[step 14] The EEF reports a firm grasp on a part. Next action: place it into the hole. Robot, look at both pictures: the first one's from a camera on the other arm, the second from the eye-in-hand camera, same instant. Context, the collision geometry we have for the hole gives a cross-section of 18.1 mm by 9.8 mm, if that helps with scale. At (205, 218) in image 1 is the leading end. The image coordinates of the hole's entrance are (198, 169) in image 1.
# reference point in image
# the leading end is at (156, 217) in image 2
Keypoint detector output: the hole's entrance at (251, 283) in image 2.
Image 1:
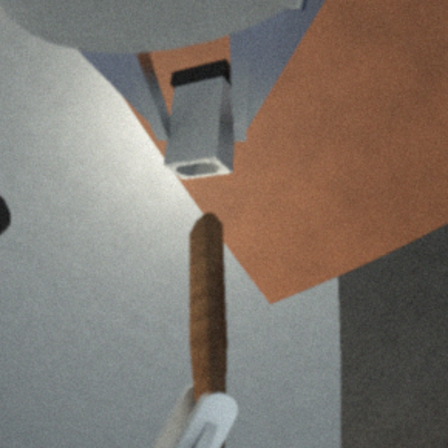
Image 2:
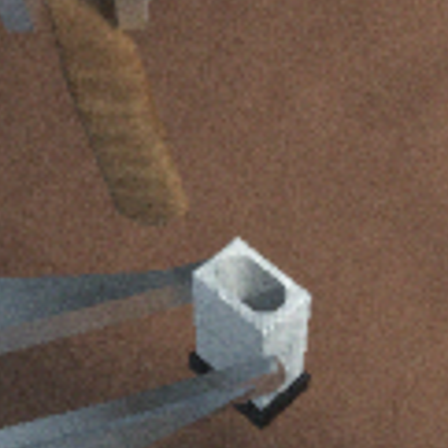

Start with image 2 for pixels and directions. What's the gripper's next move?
Swing the part's rear end 9.7° right and 2.2° closer to the camera, pivoting on its leading end. Twist it 34.2° clockwise, as seen from its rear end. Move the part 1.9 cm right. Then slide it straight in.

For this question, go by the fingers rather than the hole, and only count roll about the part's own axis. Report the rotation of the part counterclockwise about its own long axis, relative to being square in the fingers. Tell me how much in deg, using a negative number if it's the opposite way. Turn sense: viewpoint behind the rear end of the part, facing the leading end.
-13.9
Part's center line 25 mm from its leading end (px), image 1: (206, 294)
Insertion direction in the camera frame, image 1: [0.04, -0.88, 0.48]
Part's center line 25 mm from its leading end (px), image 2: (125, 132)
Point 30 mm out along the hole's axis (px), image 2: (252, 198)
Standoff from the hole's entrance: 2.5 cm
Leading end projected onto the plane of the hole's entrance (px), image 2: (163, 287)
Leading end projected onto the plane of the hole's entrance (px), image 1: (211, 147)
